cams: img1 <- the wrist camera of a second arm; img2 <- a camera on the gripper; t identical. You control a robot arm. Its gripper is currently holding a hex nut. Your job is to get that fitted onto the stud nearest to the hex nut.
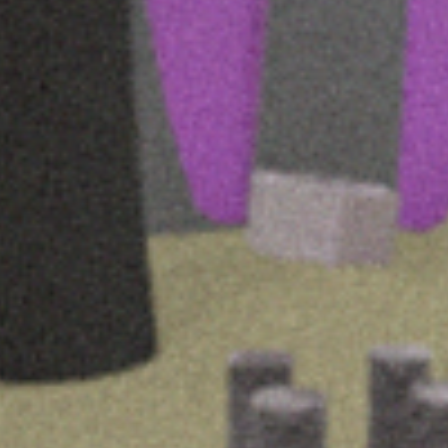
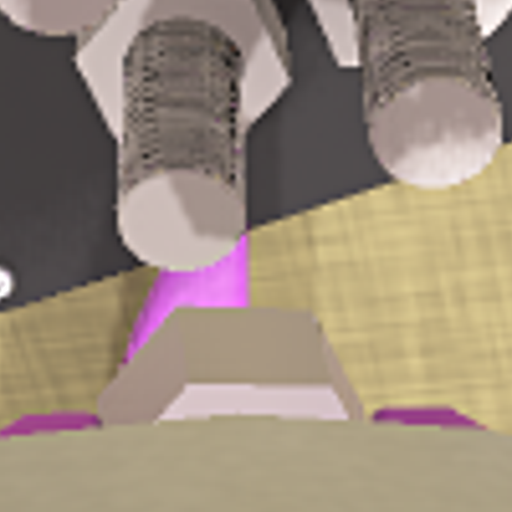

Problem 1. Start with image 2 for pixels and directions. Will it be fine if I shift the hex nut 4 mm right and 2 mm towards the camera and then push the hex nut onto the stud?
Not yet. That move goes the wrong way. Tilt the hex nut's tail end 6 degrees left, pivoting on its leading end. Shift the hex nut 4 mm left and 2 mm towards the camera. Then guide it straight on.
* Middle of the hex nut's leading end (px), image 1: (317, 253)
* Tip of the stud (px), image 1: (289, 396)
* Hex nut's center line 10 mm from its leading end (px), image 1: (325, 185)
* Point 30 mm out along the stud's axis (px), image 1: (292, 195)
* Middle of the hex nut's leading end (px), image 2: (230, 399)
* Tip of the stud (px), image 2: (181, 222)
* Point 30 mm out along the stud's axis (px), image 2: (178, 444)
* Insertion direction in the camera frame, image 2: [0.02, -0.51, 0.86]
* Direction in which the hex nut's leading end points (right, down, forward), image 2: [-0.09, -0.50, 0.86]
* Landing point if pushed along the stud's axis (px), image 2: (226, 242)
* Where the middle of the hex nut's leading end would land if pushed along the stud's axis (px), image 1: (314, 401)
